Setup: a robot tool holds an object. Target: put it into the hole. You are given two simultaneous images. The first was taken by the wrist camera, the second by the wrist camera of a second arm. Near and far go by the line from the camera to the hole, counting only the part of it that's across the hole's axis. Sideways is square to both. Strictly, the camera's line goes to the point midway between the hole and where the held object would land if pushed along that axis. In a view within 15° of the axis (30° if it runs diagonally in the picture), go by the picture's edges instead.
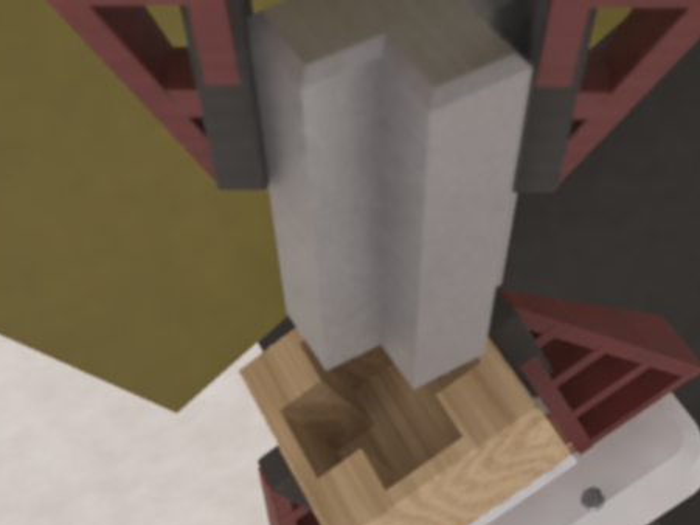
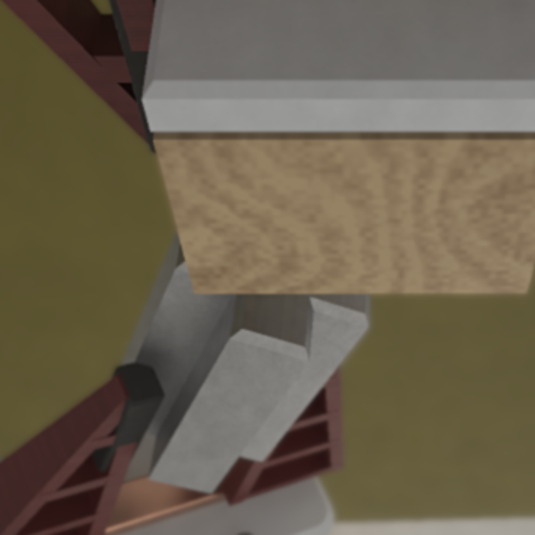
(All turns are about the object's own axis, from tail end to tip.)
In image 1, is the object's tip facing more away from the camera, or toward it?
Away
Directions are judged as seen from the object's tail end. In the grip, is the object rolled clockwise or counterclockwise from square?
Counterclockwise
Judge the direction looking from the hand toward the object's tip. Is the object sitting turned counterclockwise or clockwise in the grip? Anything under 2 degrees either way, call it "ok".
Counterclockwise
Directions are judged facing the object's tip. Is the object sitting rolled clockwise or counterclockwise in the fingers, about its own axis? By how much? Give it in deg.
31.4 degrees clockwise
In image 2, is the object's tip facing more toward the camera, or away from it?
Toward
